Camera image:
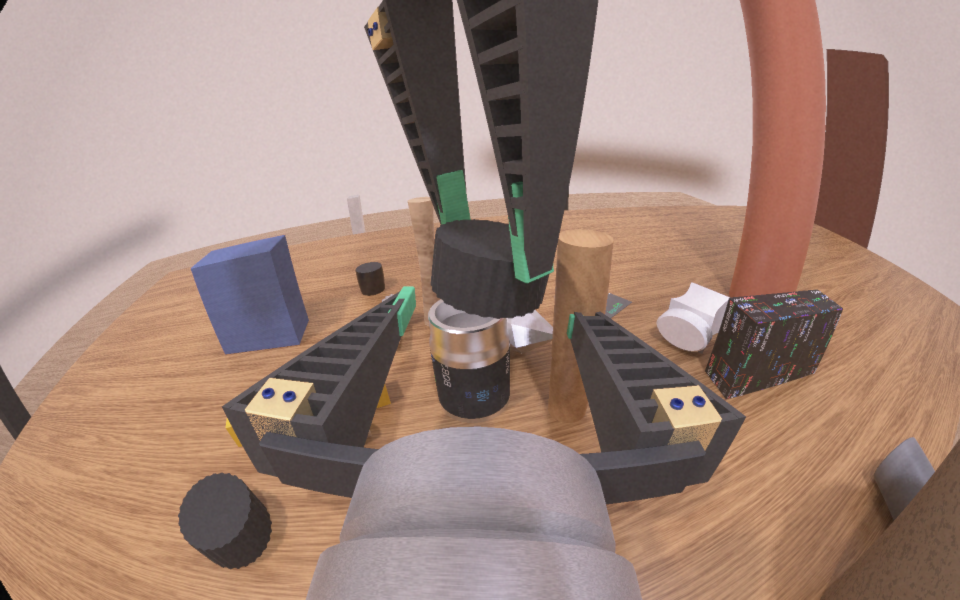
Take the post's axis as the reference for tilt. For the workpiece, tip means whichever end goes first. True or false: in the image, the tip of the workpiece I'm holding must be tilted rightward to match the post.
True
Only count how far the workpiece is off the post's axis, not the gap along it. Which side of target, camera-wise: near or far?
Near.
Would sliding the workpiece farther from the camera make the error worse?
No
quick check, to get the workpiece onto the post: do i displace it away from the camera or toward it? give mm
away from the camera, 32.6 mm
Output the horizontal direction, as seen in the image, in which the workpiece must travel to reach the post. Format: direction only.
left
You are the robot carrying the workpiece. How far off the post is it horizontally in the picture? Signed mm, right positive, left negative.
+10.4 mm
